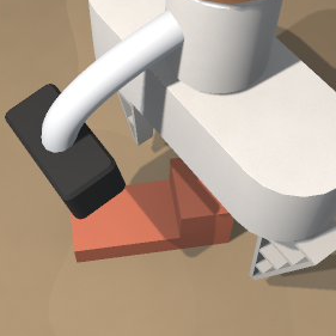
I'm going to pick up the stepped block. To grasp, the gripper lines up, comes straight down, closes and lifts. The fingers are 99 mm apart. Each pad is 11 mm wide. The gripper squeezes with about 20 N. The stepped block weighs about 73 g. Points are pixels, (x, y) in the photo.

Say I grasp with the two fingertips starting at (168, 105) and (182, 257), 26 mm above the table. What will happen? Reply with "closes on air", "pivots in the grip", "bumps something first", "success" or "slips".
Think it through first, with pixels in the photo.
Way in: clear.
The fingers overlap it by 15 mm from their tips.
Width at the pads: 38 mm
Once gripped, the pads press on it about 5° from head-on.
Weight: about 73 g
Center of mass: (164, 210), 7 mm horizontally from the middle of where it's gripped
The pads can hold that.
Answer: success
